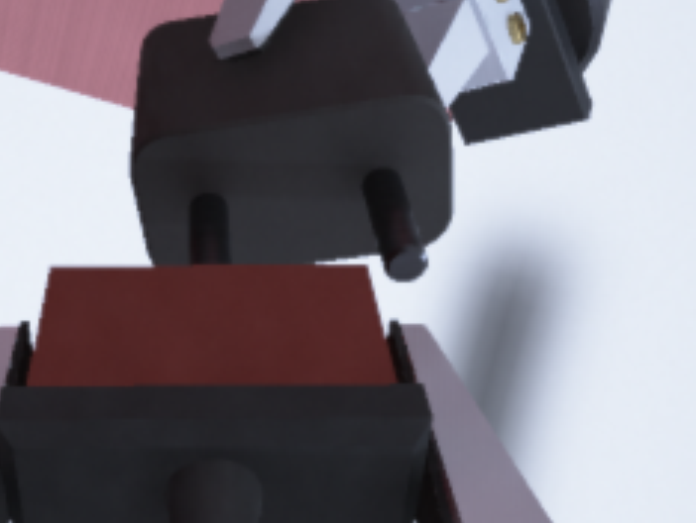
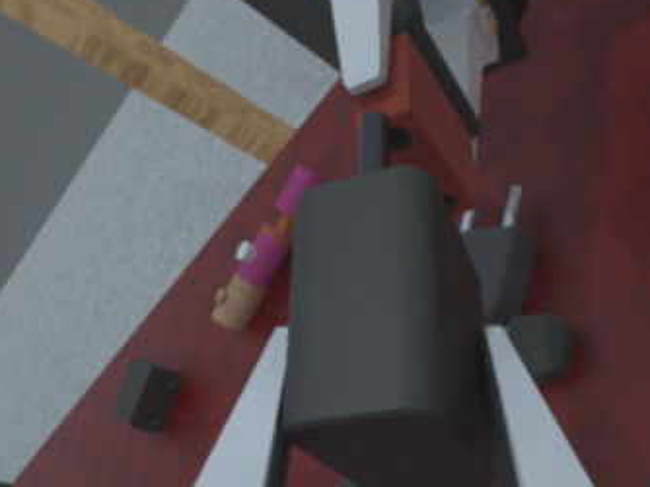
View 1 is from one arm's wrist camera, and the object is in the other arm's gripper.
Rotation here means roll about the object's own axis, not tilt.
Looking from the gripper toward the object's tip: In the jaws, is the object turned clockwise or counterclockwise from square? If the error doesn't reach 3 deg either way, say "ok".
counterclockwise
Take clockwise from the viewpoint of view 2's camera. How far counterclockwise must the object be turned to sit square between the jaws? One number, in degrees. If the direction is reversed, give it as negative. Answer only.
-20.0
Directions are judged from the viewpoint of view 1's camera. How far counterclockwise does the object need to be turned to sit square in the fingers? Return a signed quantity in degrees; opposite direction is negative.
20.0
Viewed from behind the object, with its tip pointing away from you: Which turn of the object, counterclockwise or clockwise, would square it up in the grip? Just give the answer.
clockwise
